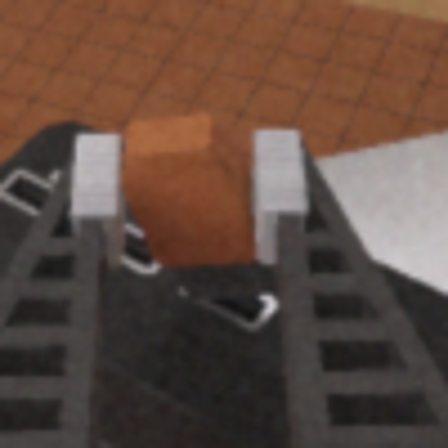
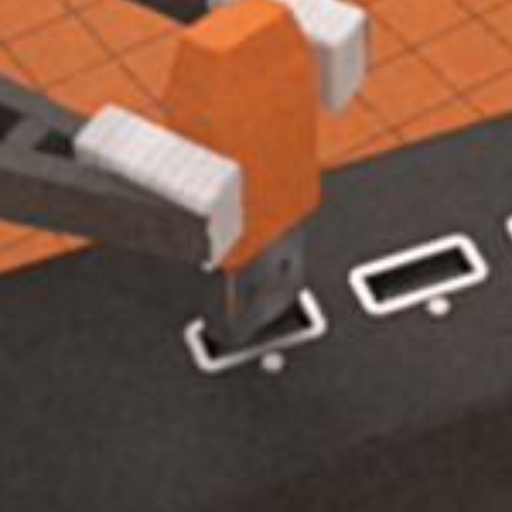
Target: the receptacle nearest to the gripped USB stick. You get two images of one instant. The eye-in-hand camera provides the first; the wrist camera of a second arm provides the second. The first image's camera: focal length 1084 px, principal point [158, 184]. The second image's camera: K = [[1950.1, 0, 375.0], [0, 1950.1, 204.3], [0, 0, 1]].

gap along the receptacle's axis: 0.25 cm
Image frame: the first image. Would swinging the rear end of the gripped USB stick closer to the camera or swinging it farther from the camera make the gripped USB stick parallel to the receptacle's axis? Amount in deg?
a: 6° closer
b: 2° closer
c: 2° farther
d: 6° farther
d
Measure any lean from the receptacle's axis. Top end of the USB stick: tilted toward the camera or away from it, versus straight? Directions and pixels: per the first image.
Toward
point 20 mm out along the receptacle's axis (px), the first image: [222, 207]
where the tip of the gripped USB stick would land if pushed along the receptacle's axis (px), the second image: [255, 328]
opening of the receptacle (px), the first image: [227, 296]
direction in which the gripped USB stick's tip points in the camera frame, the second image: [0.01, 0.81, 0.59]
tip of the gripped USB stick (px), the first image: [227, 286]
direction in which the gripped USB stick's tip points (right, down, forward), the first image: [0.25, 0.59, 0.77]
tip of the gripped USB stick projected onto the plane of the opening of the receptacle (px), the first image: [227, 296]
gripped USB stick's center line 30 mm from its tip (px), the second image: [240, 75]
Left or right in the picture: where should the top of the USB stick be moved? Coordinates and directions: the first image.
Right
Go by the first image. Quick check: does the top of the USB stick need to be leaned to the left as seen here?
No.
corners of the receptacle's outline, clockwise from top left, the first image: [203, 269], [270, 303], [253, 324], [186, 289]
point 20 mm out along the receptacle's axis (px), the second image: [244, 202]
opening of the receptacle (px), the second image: [255, 329]
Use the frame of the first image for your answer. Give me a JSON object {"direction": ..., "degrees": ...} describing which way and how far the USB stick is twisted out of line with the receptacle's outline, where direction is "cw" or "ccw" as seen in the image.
{"direction": "ccw", "degrees": 30}
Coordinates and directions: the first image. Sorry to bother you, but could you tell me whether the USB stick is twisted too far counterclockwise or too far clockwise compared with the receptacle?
Counterclockwise
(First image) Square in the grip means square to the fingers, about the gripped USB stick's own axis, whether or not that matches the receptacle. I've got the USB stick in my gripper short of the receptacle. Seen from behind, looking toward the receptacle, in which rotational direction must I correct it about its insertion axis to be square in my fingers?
Counter-clockwise
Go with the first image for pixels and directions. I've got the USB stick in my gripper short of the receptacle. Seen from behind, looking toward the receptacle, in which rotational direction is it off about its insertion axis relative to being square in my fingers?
Clockwise
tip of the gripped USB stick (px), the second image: [253, 314]
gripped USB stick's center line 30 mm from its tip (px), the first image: [180, 165]
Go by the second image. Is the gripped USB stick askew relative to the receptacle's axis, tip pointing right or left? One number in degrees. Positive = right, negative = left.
-1
